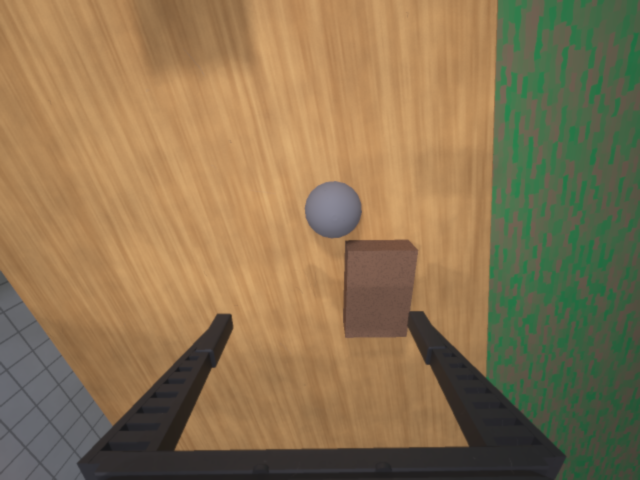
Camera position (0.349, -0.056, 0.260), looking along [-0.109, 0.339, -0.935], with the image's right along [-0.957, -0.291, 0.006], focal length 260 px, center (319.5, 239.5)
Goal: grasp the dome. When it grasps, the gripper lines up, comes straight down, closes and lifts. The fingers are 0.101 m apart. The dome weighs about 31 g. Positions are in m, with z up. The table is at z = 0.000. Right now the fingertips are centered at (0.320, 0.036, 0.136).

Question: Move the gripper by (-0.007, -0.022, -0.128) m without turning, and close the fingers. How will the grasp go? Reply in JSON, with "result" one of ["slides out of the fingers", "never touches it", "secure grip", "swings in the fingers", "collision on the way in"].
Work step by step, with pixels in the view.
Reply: Open fingertips: (282, 223) and (382, 222)
Their height above the table: 0.007 m
Way in: clear.
The fingers overlap it by 0.021 m from their tips.
Width at the pads: 0.053 m
Once gripped, the pads press on it about 20° from head-on.
Weight: about 31 g
Center of mass: (333, 212), 0.012 m horizontally from the middle of where it's gripped
The pads can hold that.
Answer: {"result": "secure grip"}

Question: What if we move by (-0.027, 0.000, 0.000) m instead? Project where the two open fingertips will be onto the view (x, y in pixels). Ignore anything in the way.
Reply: (278, 331) and (449, 329)

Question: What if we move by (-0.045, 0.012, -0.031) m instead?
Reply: (304, 320) and (443, 319)

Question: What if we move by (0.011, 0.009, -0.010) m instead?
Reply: (216, 317) and (379, 315)

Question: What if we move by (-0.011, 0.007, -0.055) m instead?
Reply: (267, 286) and (394, 284)
